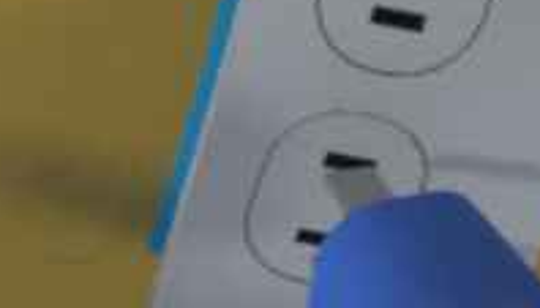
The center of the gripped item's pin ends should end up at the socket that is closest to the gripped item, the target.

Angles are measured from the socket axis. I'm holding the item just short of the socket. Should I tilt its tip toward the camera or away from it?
Away from the camera.

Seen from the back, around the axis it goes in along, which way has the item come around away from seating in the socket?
Counterclockwise

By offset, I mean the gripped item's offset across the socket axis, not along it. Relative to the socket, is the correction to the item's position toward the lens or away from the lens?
Away from the lens

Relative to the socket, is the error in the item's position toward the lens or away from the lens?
Toward the lens

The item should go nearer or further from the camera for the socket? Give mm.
Further, 3.1 mm.

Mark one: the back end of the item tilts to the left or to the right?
right

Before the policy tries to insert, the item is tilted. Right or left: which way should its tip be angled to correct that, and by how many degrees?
Right, 18 degrees
